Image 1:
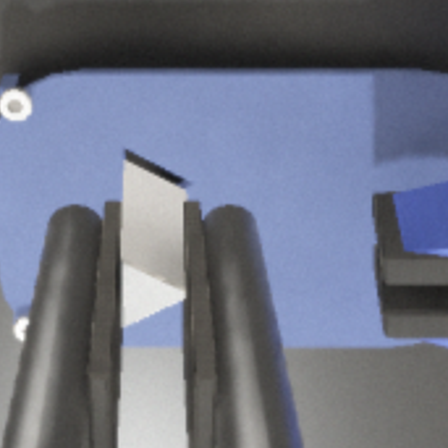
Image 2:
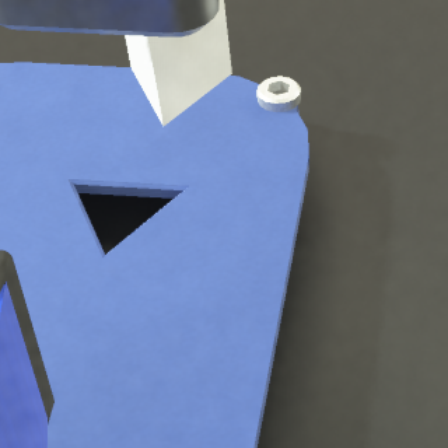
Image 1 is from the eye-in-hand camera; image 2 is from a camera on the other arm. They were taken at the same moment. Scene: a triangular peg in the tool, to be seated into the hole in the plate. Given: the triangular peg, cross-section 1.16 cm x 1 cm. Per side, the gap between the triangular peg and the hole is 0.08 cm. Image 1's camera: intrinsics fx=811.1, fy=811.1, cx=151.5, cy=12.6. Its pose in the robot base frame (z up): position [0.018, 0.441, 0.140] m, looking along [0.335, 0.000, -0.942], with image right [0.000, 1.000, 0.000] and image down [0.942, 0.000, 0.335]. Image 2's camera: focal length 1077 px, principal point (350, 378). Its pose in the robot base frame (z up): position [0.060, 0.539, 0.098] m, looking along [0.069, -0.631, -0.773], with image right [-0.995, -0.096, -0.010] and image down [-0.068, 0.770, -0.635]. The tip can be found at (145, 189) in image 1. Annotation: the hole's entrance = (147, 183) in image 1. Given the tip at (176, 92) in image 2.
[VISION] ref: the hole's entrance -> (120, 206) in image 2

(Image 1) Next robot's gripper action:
Move the triangular peg 9.4 mm farther from the camera. Then push it straight in.
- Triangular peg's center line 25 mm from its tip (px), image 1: (145, 290)
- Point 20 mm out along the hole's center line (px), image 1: (146, 248)
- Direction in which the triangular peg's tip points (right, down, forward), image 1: [-0.01, -0.33, 0.94]
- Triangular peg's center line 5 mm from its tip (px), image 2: (170, 53)
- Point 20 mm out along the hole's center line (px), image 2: (88, 68)
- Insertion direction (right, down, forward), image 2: [0.01, 0.63, 0.77]
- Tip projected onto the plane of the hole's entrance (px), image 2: (195, 209)
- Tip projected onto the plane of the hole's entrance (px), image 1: (146, 138)
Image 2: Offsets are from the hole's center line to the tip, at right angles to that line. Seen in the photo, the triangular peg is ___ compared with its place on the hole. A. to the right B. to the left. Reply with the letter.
A
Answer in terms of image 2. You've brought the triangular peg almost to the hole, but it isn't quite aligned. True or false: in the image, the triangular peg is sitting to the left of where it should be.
False
